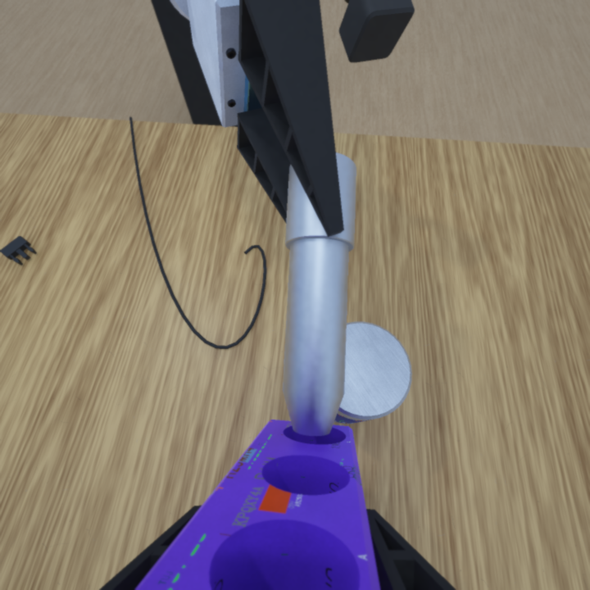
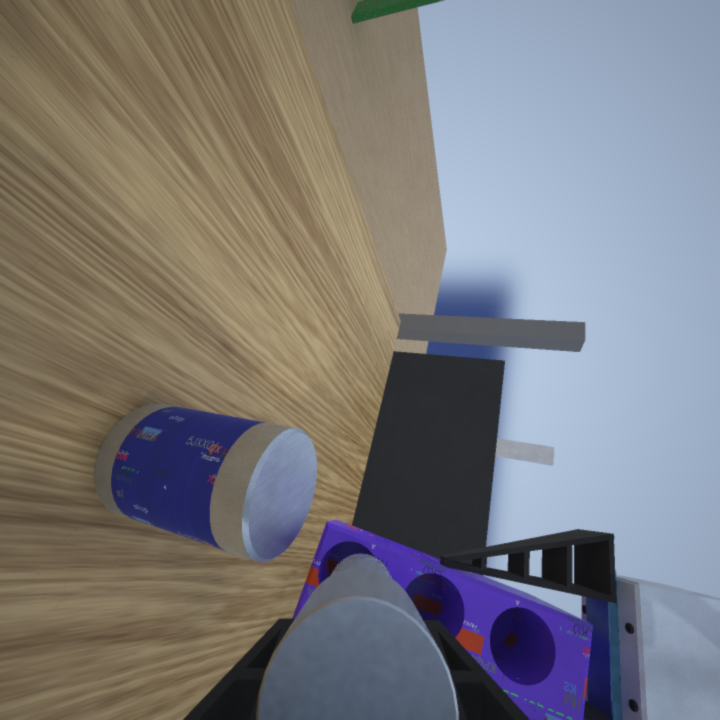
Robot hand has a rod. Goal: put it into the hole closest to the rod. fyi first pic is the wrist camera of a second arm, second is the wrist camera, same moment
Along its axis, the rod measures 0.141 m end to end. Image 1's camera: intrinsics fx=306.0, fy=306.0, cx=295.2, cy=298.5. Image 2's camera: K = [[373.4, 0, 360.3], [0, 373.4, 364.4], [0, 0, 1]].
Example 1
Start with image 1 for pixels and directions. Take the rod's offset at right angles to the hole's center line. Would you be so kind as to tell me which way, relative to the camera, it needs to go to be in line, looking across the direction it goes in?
Away from the camera
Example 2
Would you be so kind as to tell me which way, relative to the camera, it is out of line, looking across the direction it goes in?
Toward the camera
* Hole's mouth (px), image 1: x=314, y=433
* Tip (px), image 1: x=311, y=429
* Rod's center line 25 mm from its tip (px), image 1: x=313, y=379
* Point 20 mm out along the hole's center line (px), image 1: x=315, y=394
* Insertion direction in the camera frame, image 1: [-0.05, 0.99, -0.12]
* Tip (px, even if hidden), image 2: x=361, y=583
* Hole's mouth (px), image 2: x=348, y=574
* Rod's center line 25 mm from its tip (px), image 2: x=360, y=592
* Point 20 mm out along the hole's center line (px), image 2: x=347, y=580
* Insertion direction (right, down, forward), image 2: [0.01, 0.37, 0.93]
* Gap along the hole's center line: 0.4 cm
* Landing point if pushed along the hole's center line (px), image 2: x=361, y=582
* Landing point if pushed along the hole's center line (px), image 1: x=311, y=437
